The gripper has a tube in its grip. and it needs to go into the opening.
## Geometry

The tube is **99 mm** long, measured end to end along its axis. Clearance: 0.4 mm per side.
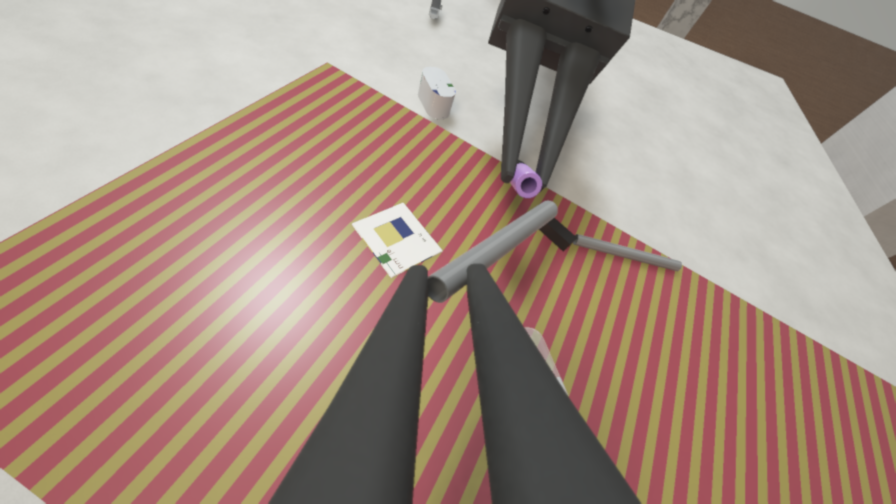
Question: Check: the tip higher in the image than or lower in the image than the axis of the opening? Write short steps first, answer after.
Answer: Tip at (548, 209), opening at (528, 185)
Gap along the axis ≈ 50.0 mm
Pushed straight in, it lands at (528, 187)
Its miss has a component of 2.1 px toward the bottom of the picture
Scale that way ≈ 1.56 px/mm
Offset = 2.1 / 1.56 = 1.3 mm
=> Lower
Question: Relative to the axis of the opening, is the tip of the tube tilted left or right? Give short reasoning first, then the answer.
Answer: Tip at (548, 209)
50 mm back along its center line: (504, 240)
If it were straight, that would be at (580, 245)
The difference has a component of 69.8 px left
At about 2.45 px/mm, that's 69.8 / 2.45 = 28.5 mm
Its rear end leans asin(28.5 / 50) = 35° that way, so its tip points right
=> Right
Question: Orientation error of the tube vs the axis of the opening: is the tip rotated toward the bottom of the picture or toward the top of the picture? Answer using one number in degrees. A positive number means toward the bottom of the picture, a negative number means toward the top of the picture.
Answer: -1
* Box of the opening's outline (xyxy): [520, 177, 537, 193]
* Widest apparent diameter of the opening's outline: 17 px
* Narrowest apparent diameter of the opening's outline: 16 px
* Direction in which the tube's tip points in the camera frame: [0.56, -0.34, 0.76]
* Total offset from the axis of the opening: 1.4 mm
